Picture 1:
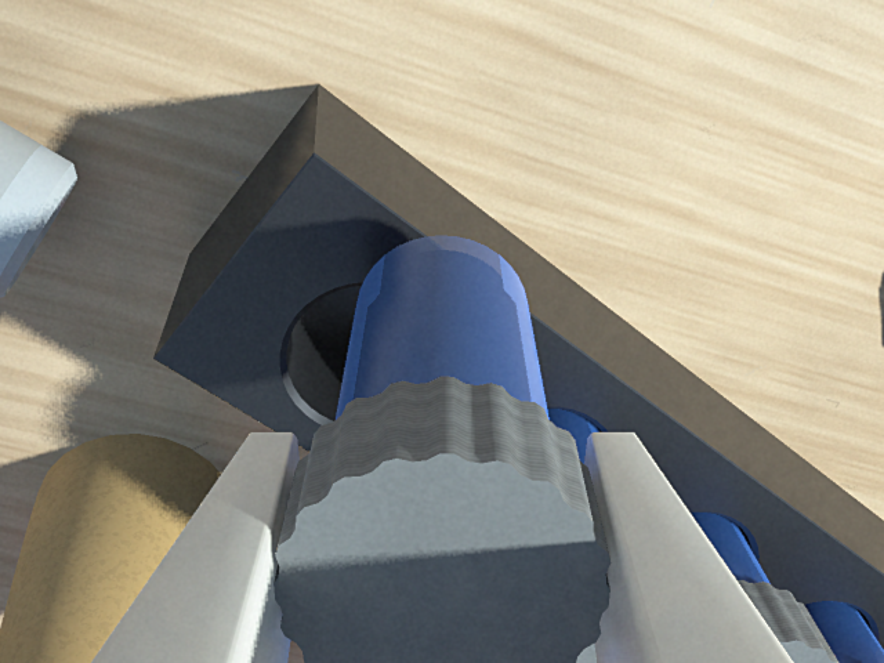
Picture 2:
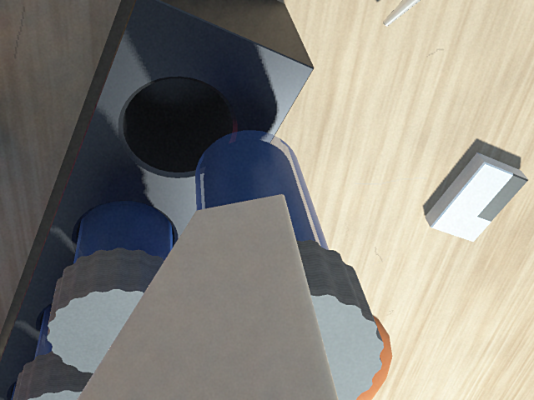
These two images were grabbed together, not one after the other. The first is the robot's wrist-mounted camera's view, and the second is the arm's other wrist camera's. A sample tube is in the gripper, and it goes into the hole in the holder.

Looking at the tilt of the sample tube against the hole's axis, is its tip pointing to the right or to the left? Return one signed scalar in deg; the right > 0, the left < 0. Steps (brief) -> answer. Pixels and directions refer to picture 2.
Tip at [247, 176]
10 mm back along its center line: [251, 196]
If it were straight, that would be at [252, 199]
The difference has a component of 0.4 px to the left
At about 3.96 px/mm, that's 0.4 / 3.96 = 0.1 mm
Its rear end leans asin(0.1 / 10) = 1° that way, so its tip points to the right
Answer: 1
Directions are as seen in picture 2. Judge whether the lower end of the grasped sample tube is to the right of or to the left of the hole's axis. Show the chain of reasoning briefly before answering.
Tip at [247, 176], hole at [178, 130]
Gap along the axis ≈ 11.4 mm
Pushed straight in, it lands at [243, 152]
Its miss has a component of 61.6 px to the right
Scale that way ≈ 3.65 px/mm
Offset = 61.6 / 3.65 = 16.9 mm
Answer: Right
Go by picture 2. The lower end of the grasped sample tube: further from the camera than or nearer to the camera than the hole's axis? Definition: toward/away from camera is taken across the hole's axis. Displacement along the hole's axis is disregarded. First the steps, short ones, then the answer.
Picture 2: tip at [247, 176], hole at [178, 130]
Picture 1: tip at [442, 313], hole at [368, 362]
Let g be the gap along the axis, d the offset away from picture 2's camera, and s the offset to the right in picture 2
s ≈ 16.9 mm
In picture 2 it looks 12.3 mm out along the axis: 0.52 g + 0.85 d - 0.09 s = 12.3
In picture 1 it looks 12.4 mm across the axis (right is positive): 0.98 d + 0.19 s = 12.4
Solving: g = 11.3 mm, d = 9.4 mm
Answer: Further
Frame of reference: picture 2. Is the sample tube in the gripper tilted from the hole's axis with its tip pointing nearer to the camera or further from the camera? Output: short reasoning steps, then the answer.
If it were straight, the sample tube would be seen about 36° from end-on
It's seen about 31° from end-on
Its rear end leans 36 - 31 = 5° nearer to the camera, so its tip points further from the camera
Answer: Further
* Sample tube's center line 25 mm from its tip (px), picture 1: [442, 391]
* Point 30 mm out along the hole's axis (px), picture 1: [374, 458]
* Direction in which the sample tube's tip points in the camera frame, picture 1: [0.00, -0.46, 0.89]
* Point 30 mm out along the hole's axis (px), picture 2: [181, 198]
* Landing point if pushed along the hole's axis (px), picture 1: [435, 283]
